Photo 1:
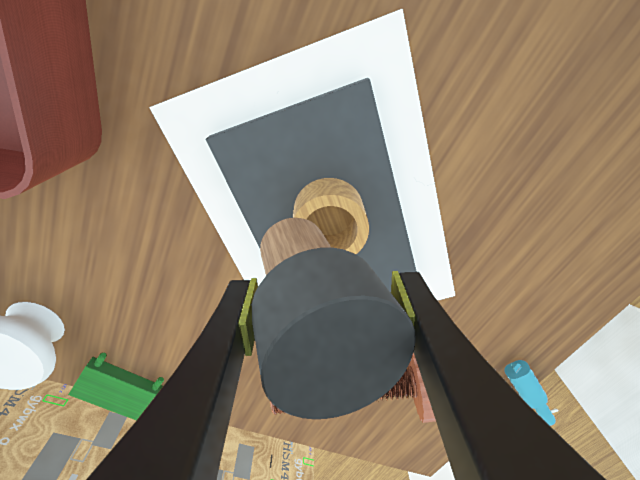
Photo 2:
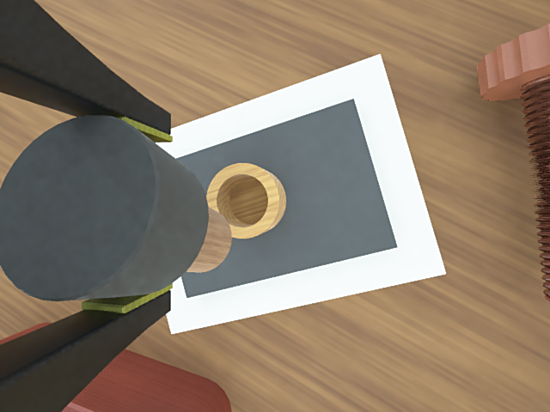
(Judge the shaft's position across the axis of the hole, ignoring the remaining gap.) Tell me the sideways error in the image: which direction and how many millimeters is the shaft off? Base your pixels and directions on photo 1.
Left, 14 mm

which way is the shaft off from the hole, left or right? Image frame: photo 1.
left

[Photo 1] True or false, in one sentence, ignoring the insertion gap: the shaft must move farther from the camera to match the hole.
True, it must move farther from the camera.

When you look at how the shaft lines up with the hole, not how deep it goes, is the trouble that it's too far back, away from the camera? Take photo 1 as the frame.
No

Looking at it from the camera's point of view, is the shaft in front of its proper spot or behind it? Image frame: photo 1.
front

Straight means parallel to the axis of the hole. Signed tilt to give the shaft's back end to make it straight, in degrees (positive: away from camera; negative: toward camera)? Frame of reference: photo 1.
+2.3°

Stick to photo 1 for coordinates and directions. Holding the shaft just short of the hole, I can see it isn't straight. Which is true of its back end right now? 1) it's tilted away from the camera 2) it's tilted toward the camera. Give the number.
2

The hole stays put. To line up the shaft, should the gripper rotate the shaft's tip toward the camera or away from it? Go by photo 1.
Rotate the tip 2.3° toward the camera.

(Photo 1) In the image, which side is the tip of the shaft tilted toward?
Left

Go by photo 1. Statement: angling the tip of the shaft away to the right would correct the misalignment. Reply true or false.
true

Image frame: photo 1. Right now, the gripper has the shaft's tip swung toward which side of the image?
Left
